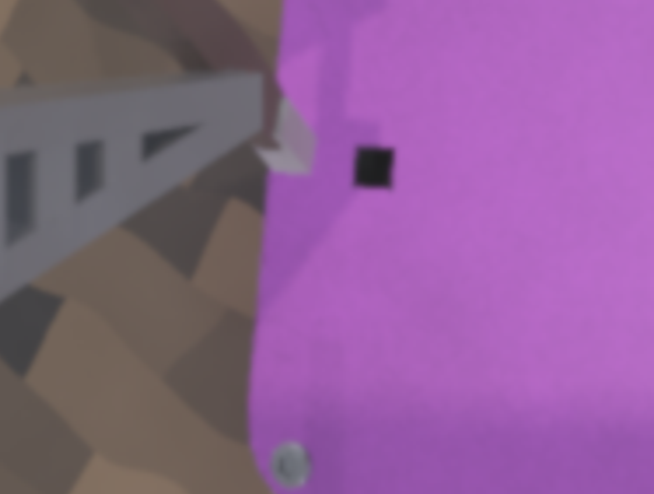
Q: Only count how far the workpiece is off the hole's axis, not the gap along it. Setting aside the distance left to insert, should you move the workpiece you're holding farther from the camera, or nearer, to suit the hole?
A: Nearer
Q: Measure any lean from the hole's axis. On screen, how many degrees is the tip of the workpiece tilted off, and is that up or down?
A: 15.7°, down
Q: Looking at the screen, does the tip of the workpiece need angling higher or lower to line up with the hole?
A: Higher
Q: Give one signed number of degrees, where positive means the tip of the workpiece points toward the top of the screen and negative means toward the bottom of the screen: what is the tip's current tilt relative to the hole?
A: -15.7
